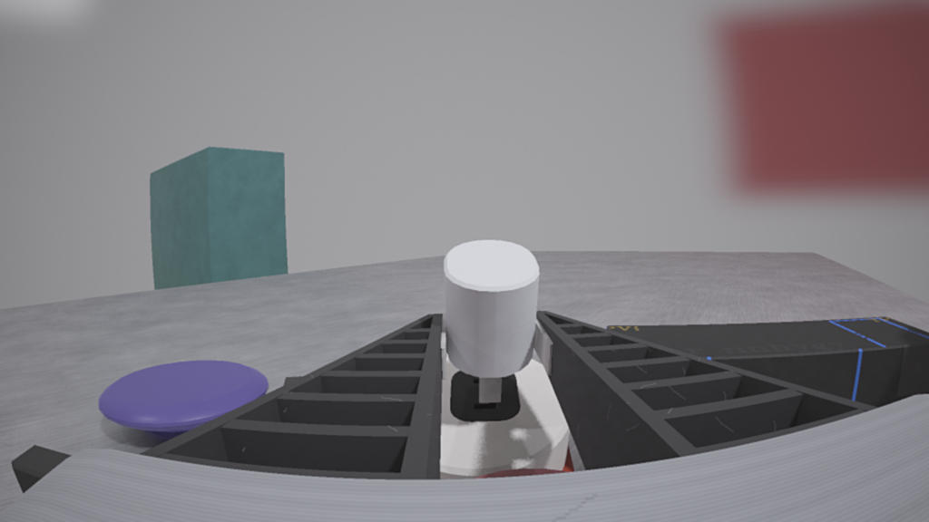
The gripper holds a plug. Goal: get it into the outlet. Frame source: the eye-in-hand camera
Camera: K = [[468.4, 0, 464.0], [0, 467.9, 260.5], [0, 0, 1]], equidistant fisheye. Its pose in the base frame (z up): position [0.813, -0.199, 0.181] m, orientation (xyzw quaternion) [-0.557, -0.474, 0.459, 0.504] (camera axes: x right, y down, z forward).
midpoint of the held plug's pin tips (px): (488, 388)
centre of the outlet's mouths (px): (484, 392)
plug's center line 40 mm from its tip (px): (490, 272)
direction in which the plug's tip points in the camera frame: [0.01, 0.90, 0.43]
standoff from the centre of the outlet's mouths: 0.005 m
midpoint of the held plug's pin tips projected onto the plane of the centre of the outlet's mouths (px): (488, 399)
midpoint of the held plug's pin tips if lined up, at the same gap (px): (484, 381)
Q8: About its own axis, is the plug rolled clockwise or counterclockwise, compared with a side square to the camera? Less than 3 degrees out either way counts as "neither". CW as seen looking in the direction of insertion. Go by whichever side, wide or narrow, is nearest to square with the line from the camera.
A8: counterclockwise
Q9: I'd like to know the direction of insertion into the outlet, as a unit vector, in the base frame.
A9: [-0.34, 0.05, -0.94]
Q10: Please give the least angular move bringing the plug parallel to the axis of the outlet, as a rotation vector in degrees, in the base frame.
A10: [1, -2, -1]
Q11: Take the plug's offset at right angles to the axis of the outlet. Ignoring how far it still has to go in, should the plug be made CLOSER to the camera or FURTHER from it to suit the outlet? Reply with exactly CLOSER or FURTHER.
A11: FURTHER
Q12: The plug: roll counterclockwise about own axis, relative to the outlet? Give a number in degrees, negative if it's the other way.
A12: 2.1
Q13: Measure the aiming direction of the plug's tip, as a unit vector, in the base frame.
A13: [-0.36, 0.02, -0.93]
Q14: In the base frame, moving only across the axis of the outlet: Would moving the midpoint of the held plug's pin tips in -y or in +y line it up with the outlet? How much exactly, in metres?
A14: -y, 0.001 m
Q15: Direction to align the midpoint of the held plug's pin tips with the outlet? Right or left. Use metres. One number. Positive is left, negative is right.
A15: 0.001
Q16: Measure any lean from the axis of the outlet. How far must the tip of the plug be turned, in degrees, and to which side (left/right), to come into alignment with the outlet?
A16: 1.6 degrees, right
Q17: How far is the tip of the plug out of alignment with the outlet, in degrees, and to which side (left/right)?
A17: 1.6 degrees, left
